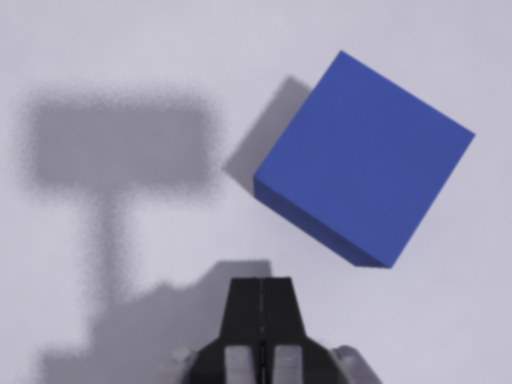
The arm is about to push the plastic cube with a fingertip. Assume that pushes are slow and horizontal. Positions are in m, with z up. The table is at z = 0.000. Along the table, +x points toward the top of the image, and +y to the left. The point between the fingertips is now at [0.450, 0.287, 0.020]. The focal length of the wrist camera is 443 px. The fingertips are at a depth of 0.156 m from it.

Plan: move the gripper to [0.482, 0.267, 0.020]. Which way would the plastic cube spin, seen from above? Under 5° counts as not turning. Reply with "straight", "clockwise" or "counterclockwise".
straight
